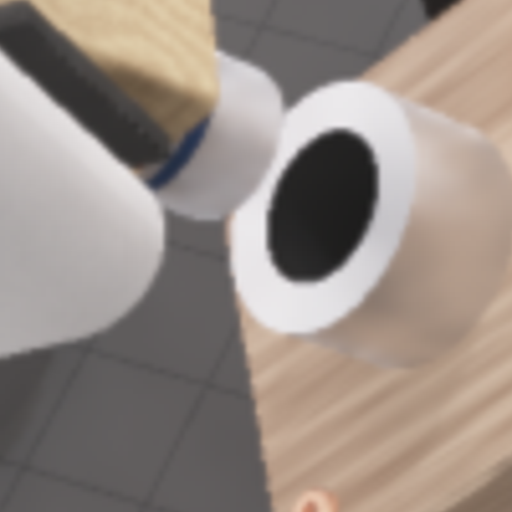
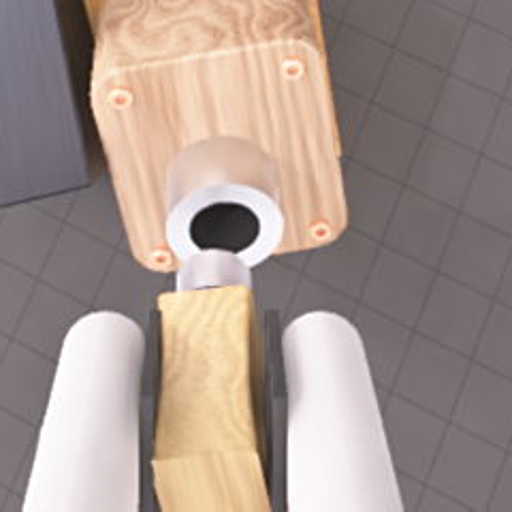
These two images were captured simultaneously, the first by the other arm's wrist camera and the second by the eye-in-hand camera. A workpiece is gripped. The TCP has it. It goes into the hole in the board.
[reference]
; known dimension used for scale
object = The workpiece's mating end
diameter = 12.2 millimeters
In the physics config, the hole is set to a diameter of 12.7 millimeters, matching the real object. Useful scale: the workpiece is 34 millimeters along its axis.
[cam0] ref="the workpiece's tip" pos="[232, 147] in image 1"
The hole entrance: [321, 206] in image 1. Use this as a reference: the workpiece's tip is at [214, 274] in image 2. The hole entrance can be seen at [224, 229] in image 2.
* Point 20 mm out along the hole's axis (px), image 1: [117, 125]
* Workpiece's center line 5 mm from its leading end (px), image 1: [180, 124]
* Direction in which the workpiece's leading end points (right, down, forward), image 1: [0.65, 0.33, 0.68]
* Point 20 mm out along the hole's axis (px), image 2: [232, 337]
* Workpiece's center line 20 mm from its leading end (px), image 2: [214, 398]
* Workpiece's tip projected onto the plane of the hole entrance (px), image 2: [211, 230]
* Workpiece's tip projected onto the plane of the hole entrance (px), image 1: [317, 181]
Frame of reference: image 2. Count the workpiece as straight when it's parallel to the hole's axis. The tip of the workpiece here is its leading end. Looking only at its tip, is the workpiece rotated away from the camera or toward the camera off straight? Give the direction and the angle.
Toward the camera, 1.8°
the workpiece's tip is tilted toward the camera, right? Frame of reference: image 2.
yes
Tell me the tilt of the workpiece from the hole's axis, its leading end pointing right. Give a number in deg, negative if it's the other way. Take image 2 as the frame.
3.0
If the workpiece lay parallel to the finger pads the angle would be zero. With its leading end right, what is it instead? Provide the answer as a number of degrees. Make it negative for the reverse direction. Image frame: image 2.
0.0
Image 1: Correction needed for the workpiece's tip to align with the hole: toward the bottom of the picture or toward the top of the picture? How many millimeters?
Down, 2 mm
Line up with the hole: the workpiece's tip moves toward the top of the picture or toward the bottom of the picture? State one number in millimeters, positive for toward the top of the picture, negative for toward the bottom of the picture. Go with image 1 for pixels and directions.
-2
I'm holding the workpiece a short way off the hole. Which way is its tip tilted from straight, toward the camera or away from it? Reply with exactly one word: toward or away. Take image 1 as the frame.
toward
